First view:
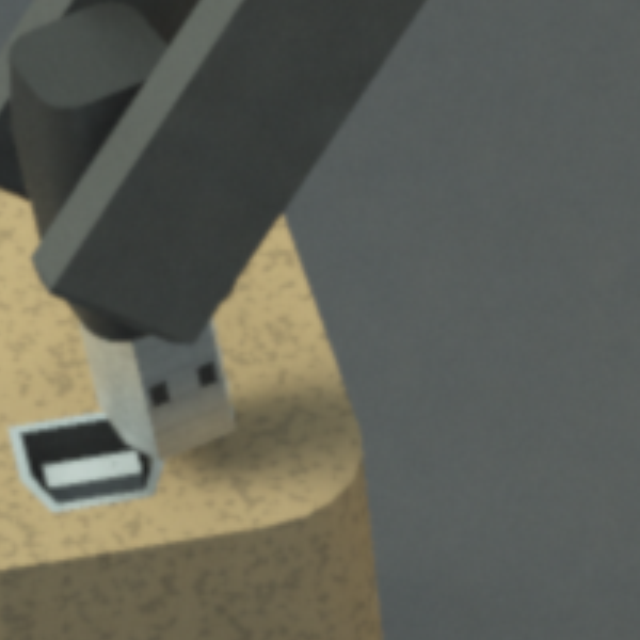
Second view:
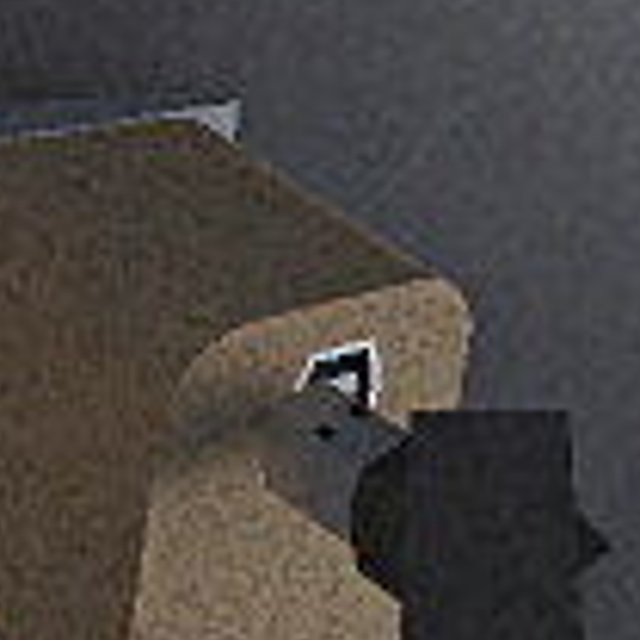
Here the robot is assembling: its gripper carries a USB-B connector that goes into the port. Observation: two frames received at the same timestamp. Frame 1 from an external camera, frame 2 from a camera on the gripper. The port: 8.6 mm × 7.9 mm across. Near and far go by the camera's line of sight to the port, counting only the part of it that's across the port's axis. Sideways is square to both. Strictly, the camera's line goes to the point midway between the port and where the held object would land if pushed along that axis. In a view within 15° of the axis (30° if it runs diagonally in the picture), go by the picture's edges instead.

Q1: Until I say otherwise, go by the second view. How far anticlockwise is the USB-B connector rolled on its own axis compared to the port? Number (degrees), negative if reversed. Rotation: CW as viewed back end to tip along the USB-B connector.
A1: 14
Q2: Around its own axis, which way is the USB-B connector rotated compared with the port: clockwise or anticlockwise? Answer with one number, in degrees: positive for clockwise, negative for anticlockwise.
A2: -14
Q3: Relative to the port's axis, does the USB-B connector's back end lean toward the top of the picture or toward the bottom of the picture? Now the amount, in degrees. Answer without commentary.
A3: Up, 3 degrees
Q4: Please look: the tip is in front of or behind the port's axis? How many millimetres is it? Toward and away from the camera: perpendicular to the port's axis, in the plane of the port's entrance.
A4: In front, 5 mm
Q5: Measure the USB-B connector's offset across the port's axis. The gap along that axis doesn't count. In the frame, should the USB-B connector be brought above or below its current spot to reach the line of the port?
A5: Above
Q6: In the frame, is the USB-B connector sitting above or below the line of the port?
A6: Below
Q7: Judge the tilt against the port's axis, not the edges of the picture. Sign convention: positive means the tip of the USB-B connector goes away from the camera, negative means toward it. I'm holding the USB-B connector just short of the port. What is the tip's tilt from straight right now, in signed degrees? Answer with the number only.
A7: -3
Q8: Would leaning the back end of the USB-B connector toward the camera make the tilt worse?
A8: No
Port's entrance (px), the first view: [91, 460]
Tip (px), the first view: [175, 417]
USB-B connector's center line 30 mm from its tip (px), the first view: [92, 69]
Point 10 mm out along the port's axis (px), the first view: [74, 345]
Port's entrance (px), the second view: [334, 395]
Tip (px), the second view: [296, 425]
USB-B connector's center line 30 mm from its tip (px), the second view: [569, 611]
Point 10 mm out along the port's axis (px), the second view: [409, 452]
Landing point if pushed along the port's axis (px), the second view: [278, 411]
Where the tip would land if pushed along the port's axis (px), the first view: [178, 445]
